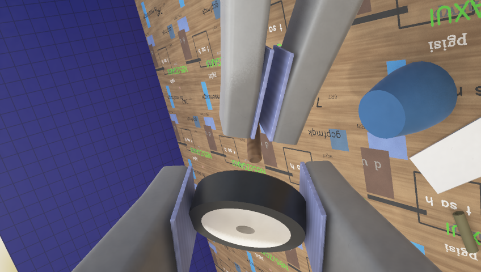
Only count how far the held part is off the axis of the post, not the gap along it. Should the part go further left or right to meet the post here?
right

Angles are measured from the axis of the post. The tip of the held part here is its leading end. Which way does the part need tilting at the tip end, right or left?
Left

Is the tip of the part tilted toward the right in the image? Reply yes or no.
yes

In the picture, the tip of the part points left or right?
right
